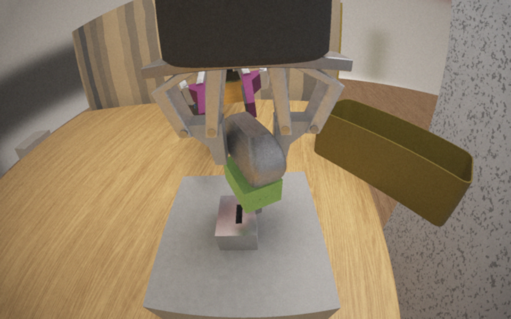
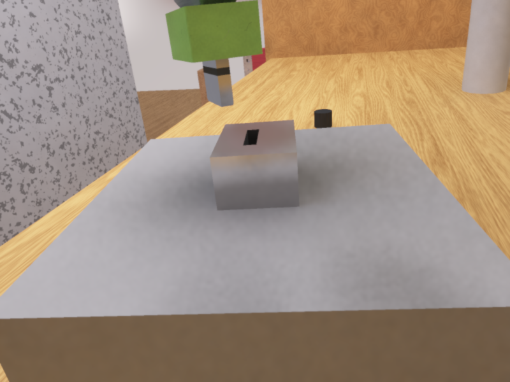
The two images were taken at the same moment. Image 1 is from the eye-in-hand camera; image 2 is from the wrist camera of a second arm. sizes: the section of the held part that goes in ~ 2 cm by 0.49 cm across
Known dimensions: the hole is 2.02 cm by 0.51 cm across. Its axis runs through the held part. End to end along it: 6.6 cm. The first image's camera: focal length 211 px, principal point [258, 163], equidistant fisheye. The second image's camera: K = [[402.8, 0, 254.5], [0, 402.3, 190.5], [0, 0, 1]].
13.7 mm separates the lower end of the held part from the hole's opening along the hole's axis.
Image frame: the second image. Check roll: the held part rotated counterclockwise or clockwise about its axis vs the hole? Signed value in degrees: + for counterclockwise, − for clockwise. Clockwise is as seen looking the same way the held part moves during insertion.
25
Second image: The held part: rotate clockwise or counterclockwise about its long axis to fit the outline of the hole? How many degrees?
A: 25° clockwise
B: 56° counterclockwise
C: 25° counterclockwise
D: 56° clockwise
A
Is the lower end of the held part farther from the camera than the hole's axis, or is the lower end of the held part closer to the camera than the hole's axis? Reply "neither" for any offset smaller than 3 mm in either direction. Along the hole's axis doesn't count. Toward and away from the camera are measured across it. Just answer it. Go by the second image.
farther
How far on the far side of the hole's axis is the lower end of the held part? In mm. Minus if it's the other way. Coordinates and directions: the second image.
4.8
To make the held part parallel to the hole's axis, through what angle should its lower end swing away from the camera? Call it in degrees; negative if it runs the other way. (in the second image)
3
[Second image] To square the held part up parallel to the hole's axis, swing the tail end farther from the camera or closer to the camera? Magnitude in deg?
closer, 3°
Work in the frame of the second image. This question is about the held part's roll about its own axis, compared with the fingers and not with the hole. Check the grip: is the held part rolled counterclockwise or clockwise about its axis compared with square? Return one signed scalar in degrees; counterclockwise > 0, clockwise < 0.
25
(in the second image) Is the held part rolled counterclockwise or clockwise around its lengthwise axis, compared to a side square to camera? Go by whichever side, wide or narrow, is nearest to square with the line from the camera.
counterclockwise
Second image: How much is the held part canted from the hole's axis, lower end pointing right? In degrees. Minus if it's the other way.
1
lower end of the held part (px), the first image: [252, 204]
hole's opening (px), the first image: [239, 213]
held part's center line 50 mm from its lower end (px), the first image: [249, 147]
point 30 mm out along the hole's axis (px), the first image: [235, 185]
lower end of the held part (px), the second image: [220, 102]
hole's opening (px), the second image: [251, 136]
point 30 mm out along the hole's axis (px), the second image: [244, 58]
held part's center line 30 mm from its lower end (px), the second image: [209, 20]
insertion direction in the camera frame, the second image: [0.09, 0.90, 0.42]
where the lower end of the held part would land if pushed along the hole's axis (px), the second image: [224, 136]
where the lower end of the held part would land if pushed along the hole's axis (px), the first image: [253, 216]
